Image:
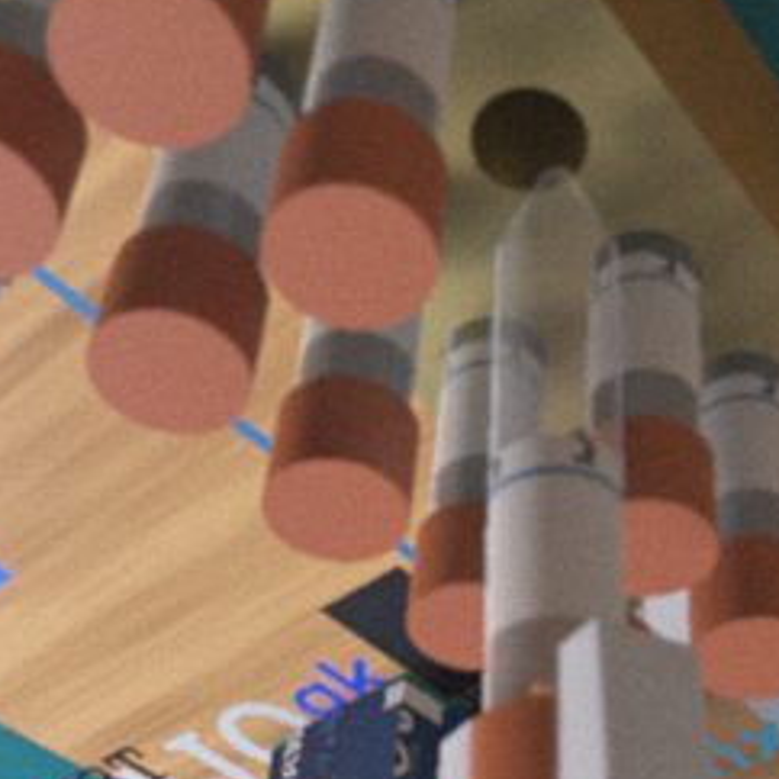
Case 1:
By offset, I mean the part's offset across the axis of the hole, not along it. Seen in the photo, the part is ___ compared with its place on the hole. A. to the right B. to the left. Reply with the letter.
A

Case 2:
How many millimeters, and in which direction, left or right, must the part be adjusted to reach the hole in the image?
2.9 mm, left

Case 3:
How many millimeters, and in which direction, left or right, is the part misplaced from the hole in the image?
2.9 mm, right

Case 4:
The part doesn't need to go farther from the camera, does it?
Yes, it does.

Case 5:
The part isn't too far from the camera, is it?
No, it isn't.

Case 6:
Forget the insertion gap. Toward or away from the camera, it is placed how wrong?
Too much toward the camera

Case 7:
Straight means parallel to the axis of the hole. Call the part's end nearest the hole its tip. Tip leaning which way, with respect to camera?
Toward the camera.

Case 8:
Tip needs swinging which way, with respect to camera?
Away from the camera.

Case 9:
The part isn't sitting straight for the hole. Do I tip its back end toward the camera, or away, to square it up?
Toward

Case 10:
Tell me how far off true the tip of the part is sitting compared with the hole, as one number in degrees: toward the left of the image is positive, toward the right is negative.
2°
